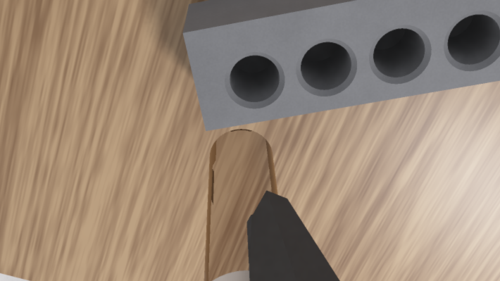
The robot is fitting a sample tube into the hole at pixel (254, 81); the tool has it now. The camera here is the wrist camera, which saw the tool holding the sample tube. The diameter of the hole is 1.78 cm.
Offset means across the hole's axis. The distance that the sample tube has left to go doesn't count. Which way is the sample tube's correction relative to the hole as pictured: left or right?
Right
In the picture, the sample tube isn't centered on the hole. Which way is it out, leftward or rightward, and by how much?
Leftward, 5.0 mm
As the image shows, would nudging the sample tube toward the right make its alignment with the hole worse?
No
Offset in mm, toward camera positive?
9.1 mm
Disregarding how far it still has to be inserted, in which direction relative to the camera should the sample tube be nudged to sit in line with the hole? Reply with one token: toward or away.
away
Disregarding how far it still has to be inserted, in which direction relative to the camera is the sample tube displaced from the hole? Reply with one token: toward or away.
toward
